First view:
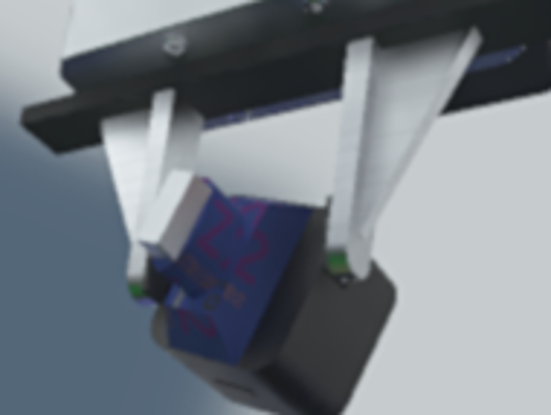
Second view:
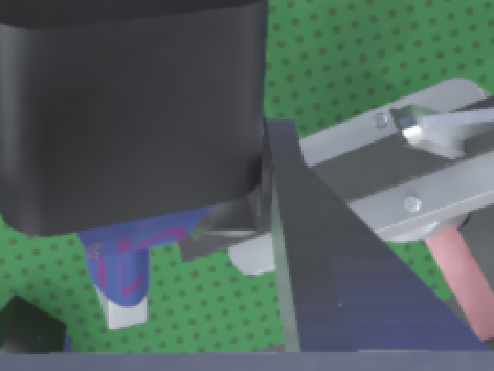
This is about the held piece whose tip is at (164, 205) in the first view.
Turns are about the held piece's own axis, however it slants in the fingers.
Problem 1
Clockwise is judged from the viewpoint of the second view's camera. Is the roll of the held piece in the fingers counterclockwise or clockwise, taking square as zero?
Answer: counterclockwise

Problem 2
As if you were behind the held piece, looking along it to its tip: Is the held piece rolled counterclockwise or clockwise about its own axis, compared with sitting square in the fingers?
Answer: counterclockwise
